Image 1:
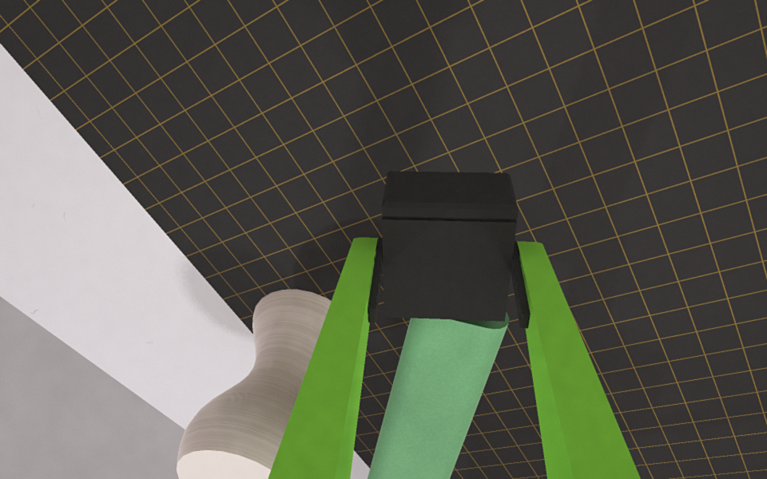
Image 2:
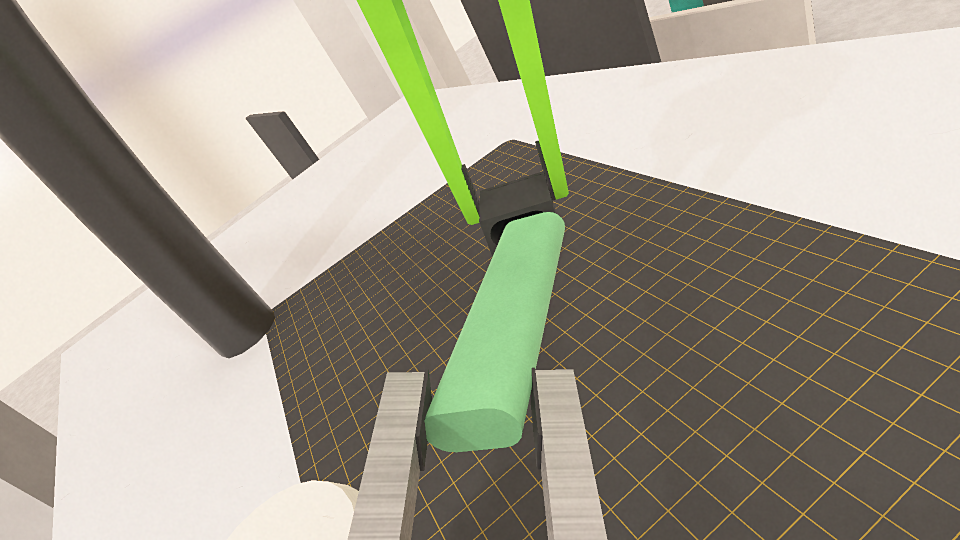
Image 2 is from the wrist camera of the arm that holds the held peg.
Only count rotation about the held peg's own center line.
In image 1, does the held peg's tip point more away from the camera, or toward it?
Toward
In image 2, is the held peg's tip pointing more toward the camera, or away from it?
Away
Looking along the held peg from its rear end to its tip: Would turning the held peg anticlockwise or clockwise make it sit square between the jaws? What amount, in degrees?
Clockwise, 20.4°
